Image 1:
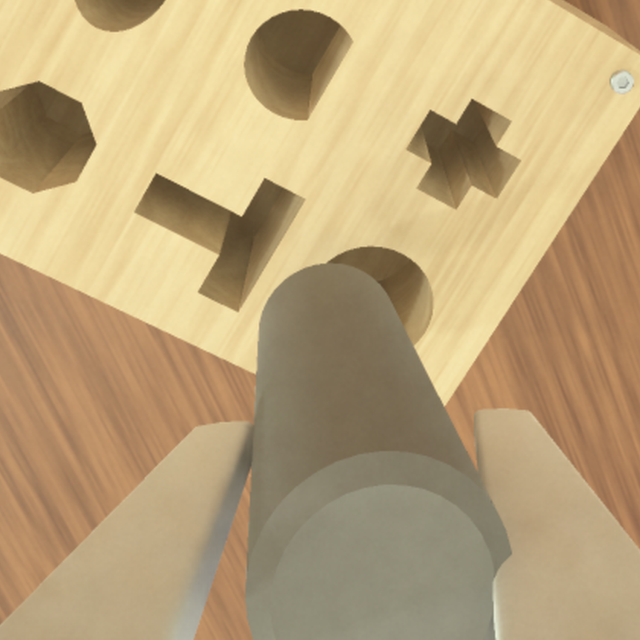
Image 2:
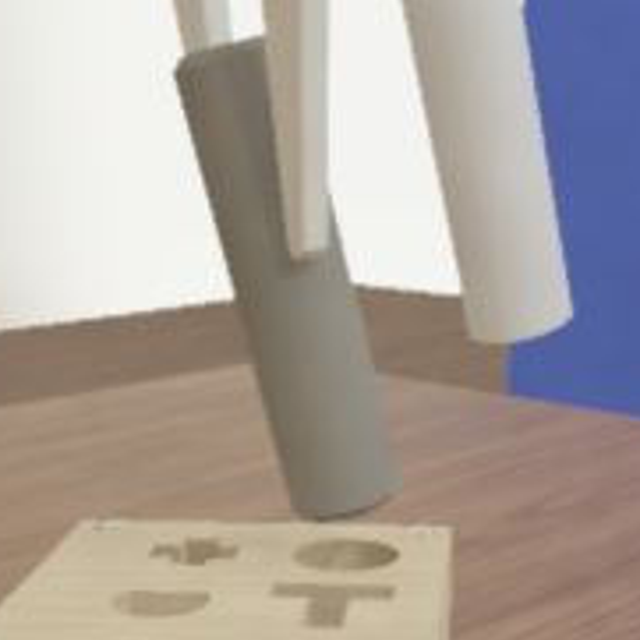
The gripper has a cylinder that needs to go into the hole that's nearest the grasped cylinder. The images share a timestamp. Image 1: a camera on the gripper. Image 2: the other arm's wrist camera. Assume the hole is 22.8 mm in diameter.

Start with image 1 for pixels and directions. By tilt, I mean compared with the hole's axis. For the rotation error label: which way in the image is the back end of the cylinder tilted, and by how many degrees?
Right, 4°
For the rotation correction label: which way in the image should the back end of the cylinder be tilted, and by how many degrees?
Left, 4°
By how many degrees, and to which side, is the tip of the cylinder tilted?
4° to the left
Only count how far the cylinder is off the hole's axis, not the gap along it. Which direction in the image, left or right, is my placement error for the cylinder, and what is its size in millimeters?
Left, 7.2 mm
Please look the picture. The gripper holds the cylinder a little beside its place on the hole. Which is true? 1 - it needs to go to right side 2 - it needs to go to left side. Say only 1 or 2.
1
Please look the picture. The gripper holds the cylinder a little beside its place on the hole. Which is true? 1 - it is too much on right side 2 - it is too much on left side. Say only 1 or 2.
2
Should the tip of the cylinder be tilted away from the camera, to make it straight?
No
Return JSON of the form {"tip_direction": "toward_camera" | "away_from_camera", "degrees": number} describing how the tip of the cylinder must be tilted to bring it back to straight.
{"tip_direction": "toward_camera", "degrees": 13}
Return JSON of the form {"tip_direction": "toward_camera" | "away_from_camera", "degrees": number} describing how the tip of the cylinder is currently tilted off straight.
{"tip_direction": "away_from_camera", "degrees": 13}
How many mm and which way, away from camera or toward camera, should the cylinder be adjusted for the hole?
2.5 mm away from the camera.
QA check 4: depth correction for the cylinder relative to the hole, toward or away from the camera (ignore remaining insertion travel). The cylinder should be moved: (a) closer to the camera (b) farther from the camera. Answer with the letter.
b
